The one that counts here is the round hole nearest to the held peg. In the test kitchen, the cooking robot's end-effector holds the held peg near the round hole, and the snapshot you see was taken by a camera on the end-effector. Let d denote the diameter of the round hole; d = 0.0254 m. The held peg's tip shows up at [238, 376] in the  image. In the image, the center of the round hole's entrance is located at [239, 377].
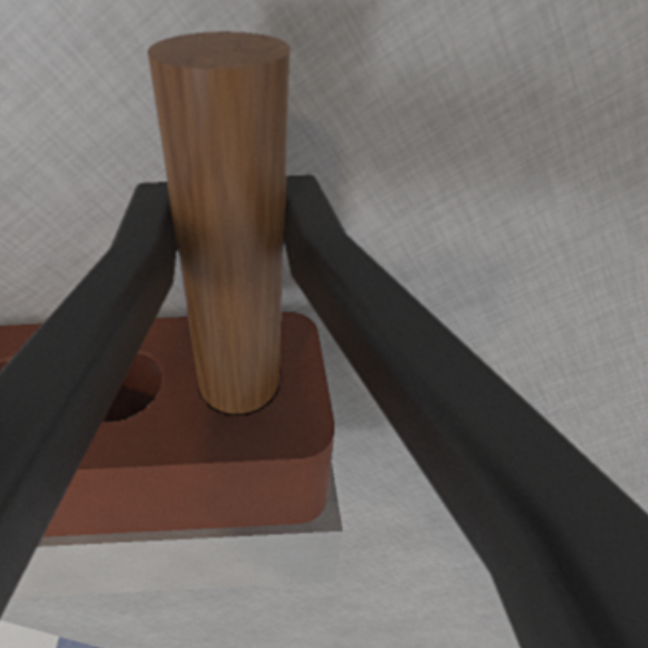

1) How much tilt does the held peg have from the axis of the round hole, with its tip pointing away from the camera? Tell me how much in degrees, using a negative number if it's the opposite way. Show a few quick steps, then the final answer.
If it were straight, the held peg would be seen about 38° from end-on
It's seen about 35° from end-on
Its back end leans 38 - 35 = 3° nearer to the camera, so its tip points further from the camera
=> 3

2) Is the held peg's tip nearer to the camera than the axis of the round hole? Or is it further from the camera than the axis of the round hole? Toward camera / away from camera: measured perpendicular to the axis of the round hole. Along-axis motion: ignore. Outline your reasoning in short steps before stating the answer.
Tip at [238, 376], round hole at [239, 377]
Gap along the axis ≈ 8.1 mm
Pushed straight in, it lands at [240, 393]
Its miss has a component of 16.2 px nearer to the camera
Scale that way ≈ 2.74 px/mm
Offset = 16.2 / 2.74 = 5.9 mm
=> nearer

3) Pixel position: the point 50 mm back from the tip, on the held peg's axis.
[230, 239]

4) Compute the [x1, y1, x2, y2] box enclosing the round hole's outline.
[199, 346, 280, 414]

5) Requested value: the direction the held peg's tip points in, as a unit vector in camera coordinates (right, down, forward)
[0.00, 0.79, 0.61]

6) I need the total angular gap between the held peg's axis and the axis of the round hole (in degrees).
3°
